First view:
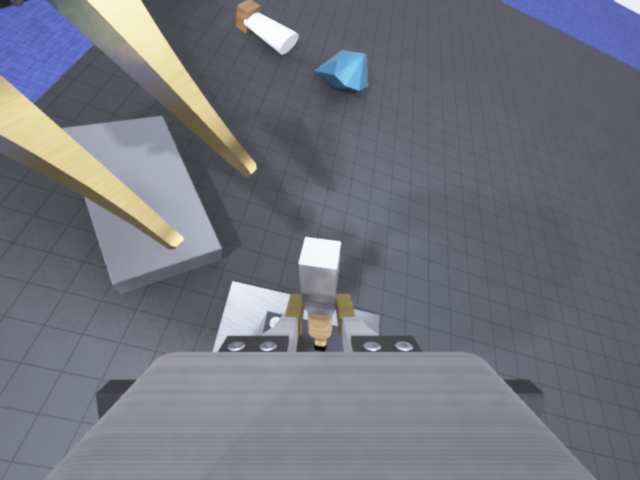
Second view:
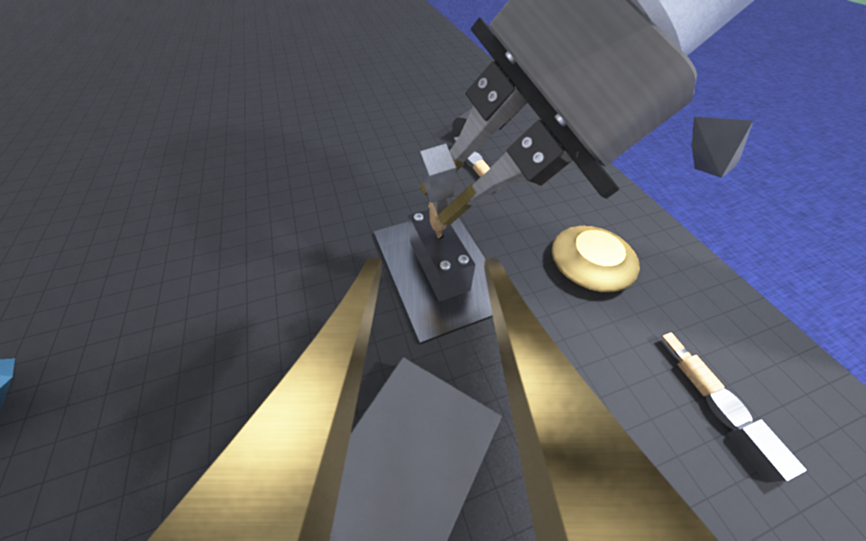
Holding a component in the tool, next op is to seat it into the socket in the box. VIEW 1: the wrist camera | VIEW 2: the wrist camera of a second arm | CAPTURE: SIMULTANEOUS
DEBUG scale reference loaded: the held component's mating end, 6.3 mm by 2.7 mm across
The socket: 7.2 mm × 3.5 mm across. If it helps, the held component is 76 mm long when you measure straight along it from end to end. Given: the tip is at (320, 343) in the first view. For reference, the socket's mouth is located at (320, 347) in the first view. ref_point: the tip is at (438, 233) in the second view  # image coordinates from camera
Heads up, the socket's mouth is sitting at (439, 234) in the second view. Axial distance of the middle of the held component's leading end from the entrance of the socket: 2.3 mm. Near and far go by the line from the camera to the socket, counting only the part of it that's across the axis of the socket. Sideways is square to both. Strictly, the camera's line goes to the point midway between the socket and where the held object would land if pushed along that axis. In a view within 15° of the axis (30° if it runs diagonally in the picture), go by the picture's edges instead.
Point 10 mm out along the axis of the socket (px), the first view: (326, 343)
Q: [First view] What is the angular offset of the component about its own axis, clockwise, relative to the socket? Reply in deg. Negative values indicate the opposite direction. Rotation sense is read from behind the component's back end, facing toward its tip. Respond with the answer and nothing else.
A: 4
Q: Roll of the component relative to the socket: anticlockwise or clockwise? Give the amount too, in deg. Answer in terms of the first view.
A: Clockwise, 4°
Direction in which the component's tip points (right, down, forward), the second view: [0.02, 0.29, 0.96]
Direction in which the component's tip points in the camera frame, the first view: [0.00, 0.64, 0.77]
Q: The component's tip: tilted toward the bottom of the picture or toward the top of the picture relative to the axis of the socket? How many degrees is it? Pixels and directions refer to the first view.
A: Down, 18°
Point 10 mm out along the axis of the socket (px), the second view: (440, 223)
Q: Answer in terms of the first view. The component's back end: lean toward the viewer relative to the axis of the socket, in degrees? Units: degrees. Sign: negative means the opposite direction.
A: 9
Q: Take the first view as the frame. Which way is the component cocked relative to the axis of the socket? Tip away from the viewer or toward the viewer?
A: Away
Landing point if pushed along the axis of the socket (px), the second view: (438, 236)
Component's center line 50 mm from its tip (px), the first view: (320, 293)
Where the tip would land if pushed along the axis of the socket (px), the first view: (318, 344)
